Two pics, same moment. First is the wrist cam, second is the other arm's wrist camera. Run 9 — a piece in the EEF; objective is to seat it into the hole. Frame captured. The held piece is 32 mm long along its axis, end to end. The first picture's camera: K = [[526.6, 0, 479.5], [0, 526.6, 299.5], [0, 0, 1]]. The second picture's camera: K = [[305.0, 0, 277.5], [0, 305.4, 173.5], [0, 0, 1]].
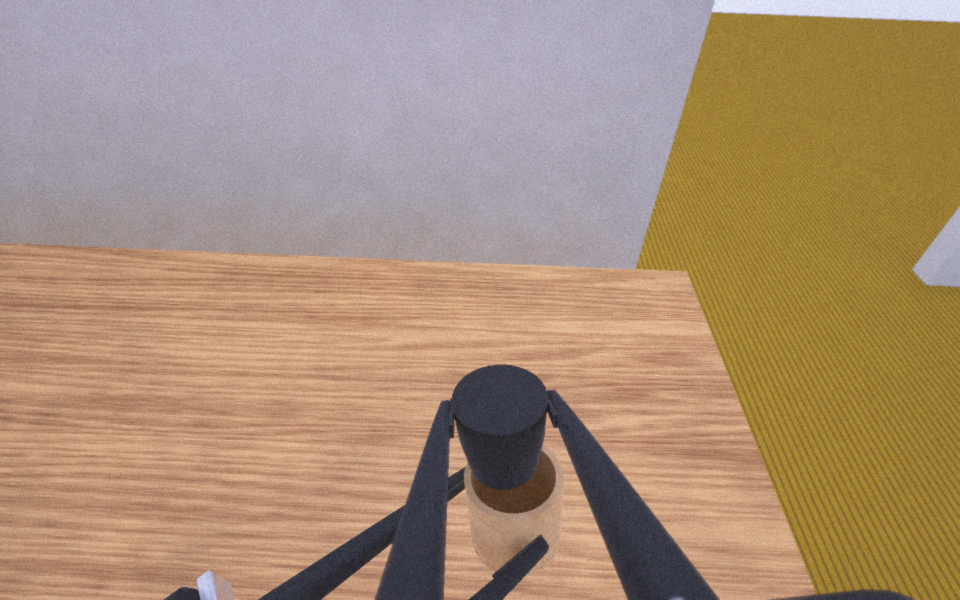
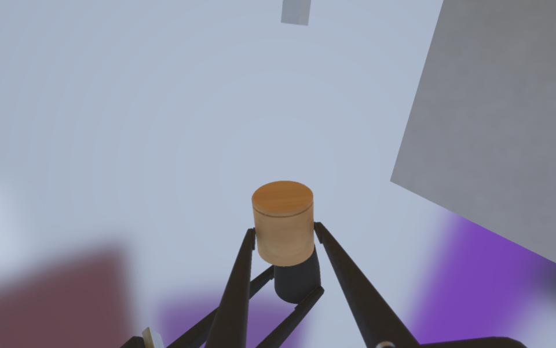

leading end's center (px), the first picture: (503, 460)
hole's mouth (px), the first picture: (513, 474)
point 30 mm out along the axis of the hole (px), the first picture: (510, 416)
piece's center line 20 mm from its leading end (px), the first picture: (501, 423)
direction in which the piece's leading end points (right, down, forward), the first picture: [0.07, 0.82, 0.57]
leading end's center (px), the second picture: (295, 246)
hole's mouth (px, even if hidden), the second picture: (285, 246)
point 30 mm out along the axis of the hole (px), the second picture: (288, 281)
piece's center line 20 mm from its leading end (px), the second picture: (296, 270)
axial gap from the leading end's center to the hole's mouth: 1 mm
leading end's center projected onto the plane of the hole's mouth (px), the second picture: (295, 245)
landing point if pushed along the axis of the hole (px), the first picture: (503, 463)

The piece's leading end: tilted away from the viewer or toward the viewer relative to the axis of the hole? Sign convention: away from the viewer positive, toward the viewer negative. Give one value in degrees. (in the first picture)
0

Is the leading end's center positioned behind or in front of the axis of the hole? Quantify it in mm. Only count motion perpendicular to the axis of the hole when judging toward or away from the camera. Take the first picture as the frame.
5 mm behind

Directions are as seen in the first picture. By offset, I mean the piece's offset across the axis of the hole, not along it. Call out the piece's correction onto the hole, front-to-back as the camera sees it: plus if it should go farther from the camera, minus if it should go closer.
-5 mm
